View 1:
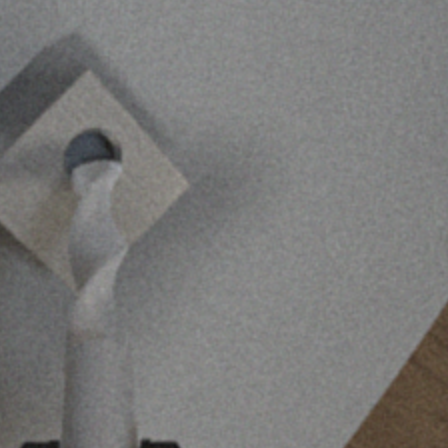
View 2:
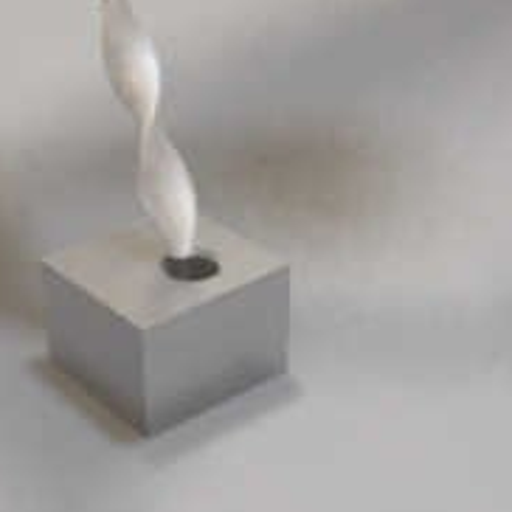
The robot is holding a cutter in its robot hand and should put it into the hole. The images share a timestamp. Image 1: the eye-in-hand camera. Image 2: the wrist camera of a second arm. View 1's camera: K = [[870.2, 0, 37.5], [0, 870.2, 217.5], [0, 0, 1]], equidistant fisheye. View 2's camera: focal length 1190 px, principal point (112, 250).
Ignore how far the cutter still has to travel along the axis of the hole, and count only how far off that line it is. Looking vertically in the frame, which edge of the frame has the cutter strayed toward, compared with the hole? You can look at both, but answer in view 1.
The bottom edge
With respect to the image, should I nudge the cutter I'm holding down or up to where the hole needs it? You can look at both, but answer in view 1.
up
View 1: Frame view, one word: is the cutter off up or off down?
down
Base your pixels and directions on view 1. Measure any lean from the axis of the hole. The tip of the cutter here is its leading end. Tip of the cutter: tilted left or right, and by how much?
Right by 21°
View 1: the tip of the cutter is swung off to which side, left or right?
right
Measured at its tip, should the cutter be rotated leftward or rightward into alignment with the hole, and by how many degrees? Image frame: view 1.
Leftward, 21°
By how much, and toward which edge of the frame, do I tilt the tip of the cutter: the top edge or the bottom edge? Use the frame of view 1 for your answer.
15° toward the bottom edge
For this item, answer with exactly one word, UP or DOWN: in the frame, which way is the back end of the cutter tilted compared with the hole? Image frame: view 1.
DOWN
